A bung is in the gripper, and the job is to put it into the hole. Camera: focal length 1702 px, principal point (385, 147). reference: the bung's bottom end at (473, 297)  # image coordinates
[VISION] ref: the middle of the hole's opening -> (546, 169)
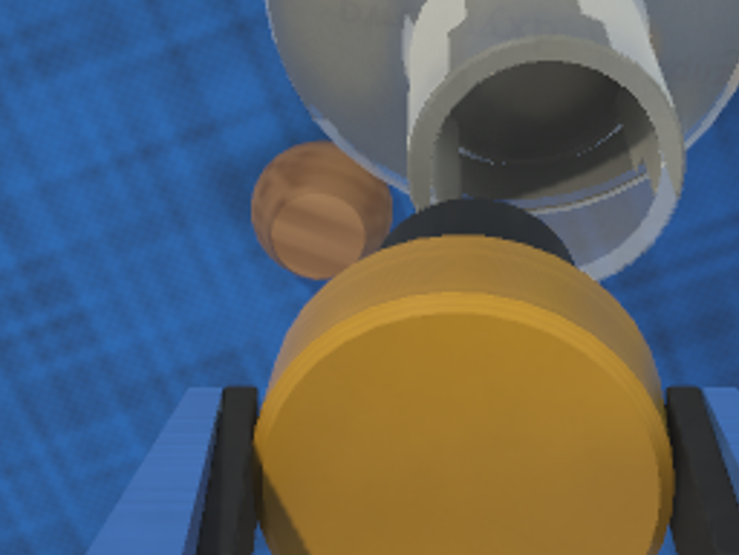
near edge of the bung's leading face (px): (462, 198)
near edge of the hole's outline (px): (535, 61)
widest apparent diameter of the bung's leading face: 214 px
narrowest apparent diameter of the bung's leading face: 193 px
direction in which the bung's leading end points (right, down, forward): [0.08, -0.34, 0.94]
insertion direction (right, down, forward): [0.02, -0.38, 0.93]
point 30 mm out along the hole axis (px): (571, 327)
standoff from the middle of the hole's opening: 0.0143 m
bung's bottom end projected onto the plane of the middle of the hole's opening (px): (469, 225)
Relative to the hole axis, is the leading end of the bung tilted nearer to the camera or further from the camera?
further
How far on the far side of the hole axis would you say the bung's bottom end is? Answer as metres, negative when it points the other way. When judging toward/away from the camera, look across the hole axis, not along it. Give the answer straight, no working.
0.0048
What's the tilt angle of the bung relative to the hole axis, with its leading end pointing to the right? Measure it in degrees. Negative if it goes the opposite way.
3
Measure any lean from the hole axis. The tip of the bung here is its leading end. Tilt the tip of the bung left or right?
Left
